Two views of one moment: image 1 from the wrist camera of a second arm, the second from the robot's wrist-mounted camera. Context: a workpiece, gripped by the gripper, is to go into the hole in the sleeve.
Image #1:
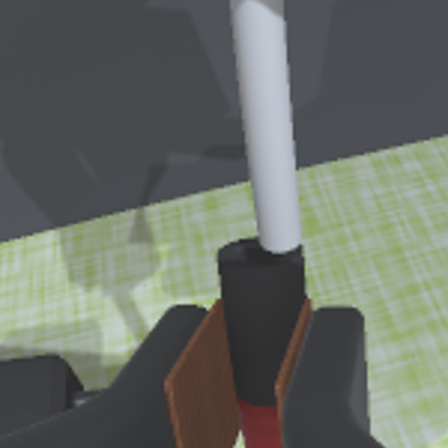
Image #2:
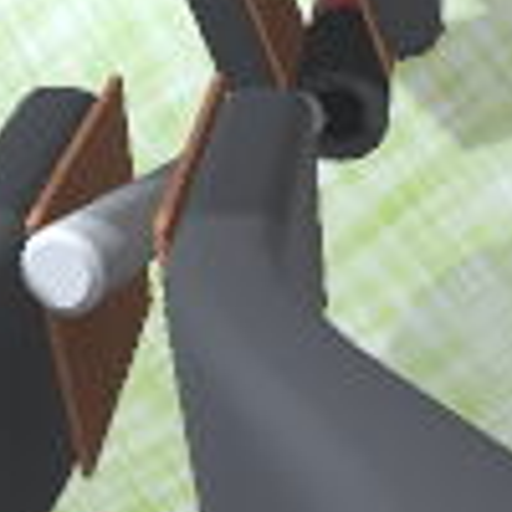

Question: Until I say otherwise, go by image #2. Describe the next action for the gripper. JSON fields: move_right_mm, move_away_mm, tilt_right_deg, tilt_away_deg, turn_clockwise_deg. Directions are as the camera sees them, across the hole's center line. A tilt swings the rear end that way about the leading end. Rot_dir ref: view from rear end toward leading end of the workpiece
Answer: {"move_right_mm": 3.0, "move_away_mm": 0.1, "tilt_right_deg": 11, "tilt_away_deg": 15, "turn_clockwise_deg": 0}
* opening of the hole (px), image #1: [259, 250]
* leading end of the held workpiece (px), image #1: [281, 242]
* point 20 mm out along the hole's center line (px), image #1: [244, 42]
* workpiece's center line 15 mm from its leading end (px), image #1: [265, 99]
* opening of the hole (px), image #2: [338, 117]
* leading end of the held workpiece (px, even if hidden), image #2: [301, 116]
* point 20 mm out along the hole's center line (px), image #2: [319, 243]
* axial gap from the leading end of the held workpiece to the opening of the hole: 1 mm
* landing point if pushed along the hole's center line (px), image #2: [302, 109]
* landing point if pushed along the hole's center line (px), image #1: [282, 256]

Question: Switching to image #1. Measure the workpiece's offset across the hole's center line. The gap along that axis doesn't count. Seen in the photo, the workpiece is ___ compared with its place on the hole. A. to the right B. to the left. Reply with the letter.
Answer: A

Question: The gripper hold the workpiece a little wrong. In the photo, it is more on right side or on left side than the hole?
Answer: Right side

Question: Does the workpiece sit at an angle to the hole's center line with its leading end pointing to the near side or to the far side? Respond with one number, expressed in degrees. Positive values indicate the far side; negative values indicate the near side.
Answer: +18

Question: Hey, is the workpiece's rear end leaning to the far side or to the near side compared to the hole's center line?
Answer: near side
